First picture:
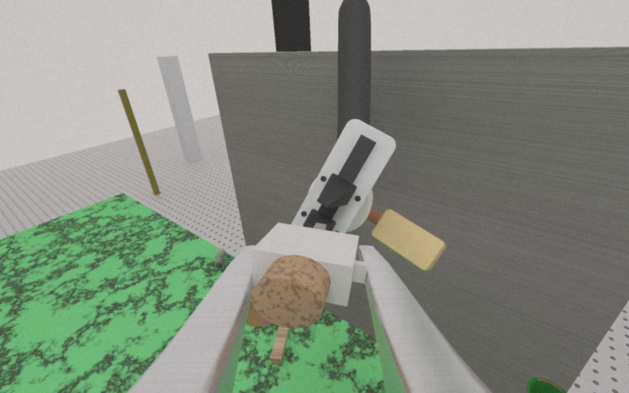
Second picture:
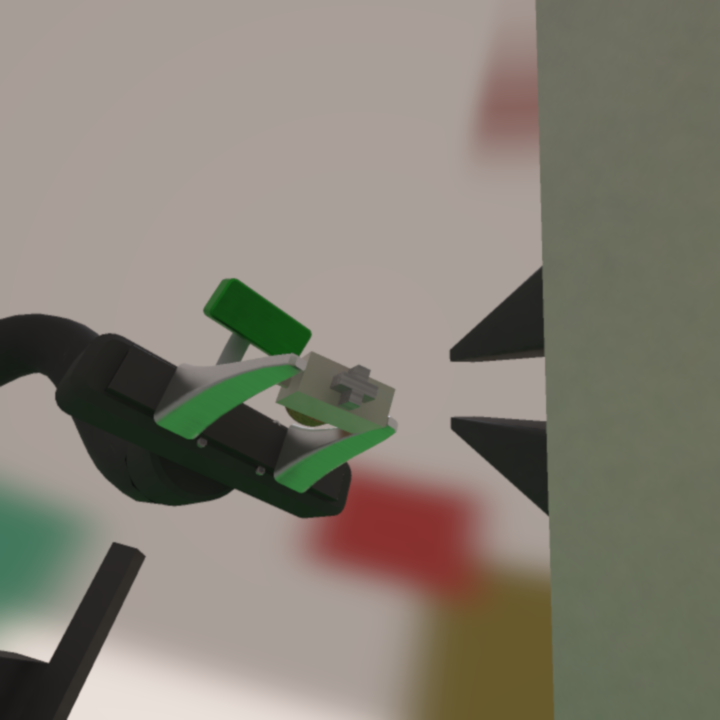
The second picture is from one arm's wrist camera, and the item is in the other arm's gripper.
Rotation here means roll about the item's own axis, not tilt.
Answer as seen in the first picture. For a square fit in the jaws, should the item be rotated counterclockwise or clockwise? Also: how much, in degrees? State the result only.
5° counterclockwise
